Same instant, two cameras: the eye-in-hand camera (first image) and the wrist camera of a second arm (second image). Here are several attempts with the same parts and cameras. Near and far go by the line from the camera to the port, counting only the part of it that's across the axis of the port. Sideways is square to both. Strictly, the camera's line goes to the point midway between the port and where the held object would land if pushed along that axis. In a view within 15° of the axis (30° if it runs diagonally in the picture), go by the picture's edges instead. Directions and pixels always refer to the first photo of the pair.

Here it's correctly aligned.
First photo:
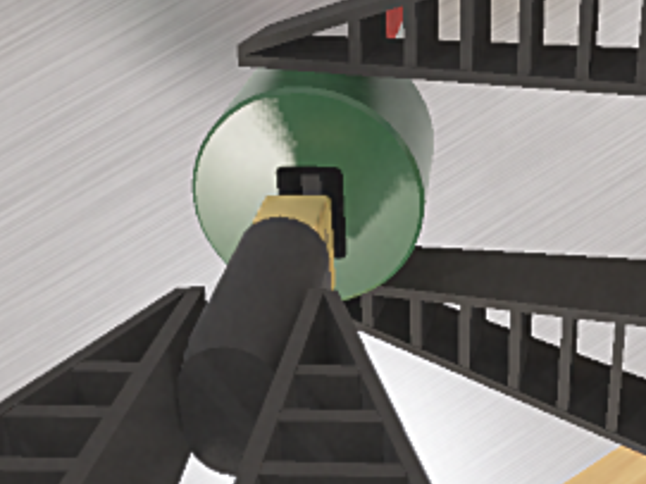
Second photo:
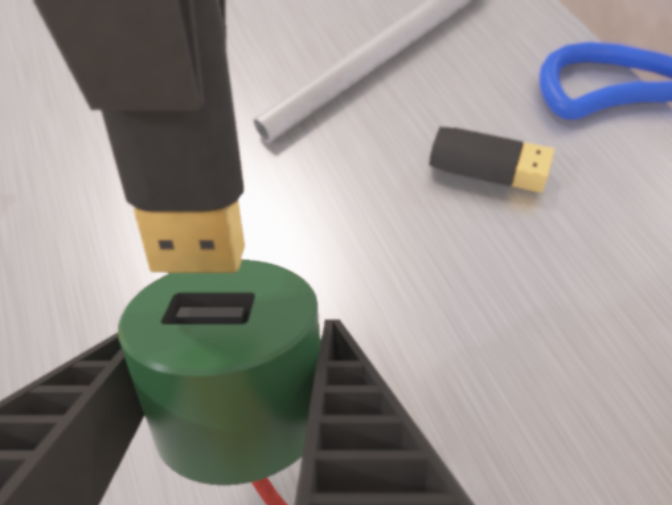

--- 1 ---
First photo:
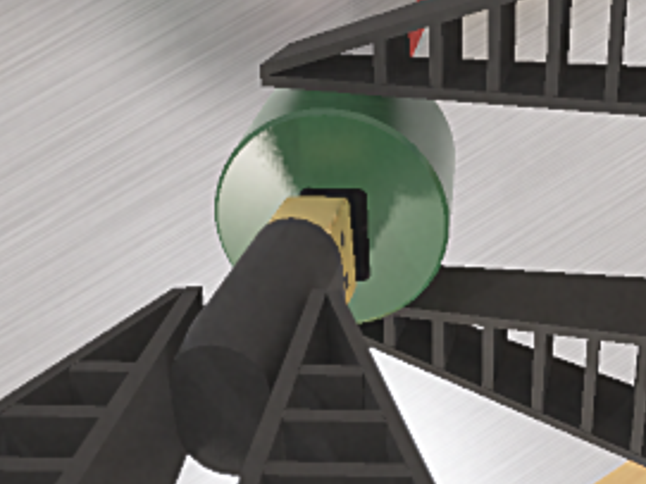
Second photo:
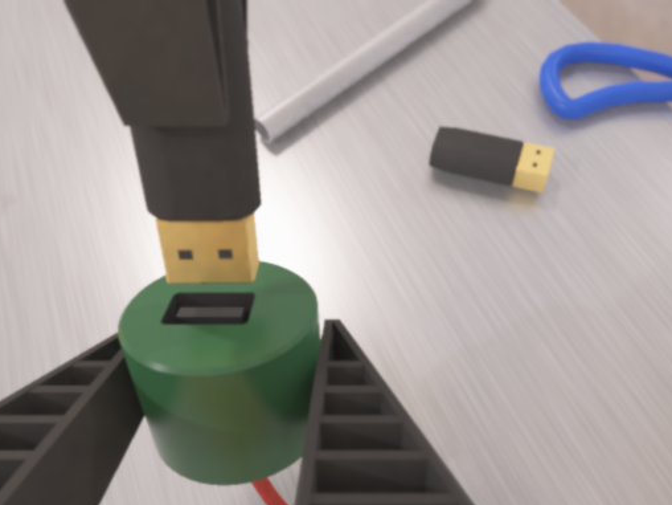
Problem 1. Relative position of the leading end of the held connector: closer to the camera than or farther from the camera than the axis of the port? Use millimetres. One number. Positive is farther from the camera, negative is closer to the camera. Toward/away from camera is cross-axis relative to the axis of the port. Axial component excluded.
-1.3
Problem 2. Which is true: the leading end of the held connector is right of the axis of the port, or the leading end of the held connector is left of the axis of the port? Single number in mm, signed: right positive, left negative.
-1.4
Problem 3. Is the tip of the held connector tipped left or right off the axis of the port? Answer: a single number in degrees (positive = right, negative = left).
5
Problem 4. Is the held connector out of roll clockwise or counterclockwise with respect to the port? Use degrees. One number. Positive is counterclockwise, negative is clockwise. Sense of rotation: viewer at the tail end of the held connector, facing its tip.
2
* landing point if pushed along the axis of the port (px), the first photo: [328, 223]

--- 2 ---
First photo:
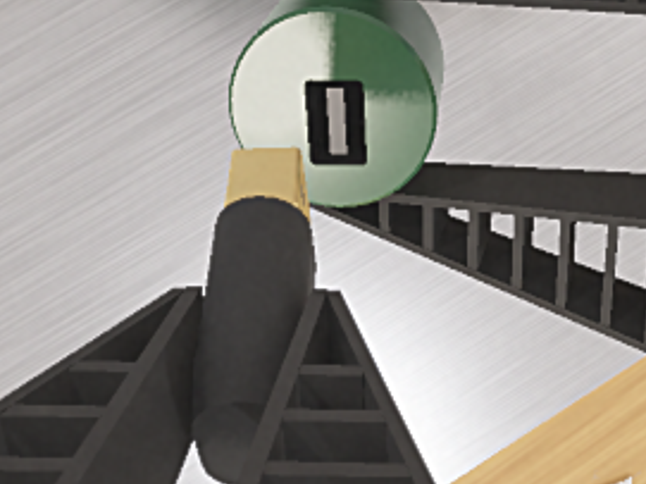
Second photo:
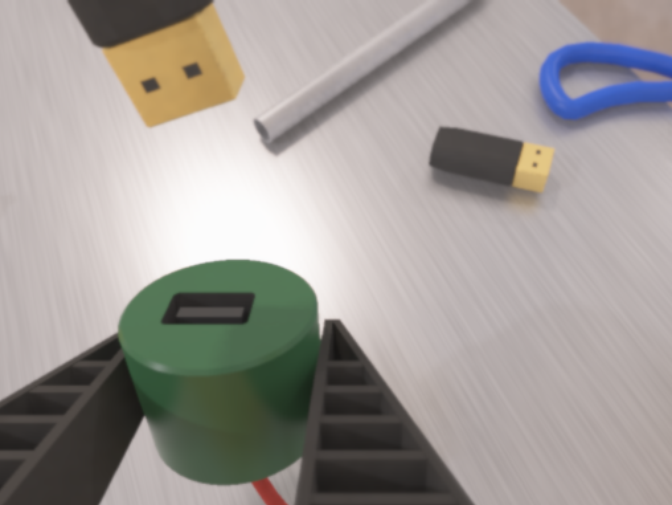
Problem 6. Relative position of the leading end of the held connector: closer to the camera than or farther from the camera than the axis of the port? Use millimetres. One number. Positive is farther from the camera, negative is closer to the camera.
-1.1
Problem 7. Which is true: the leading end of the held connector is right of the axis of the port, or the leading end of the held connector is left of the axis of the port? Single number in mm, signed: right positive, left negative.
-4.1
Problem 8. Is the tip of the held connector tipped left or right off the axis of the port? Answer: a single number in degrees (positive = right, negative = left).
-12
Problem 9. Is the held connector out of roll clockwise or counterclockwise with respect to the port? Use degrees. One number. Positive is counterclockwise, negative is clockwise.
0
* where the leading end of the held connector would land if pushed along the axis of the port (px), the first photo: [312, 105]
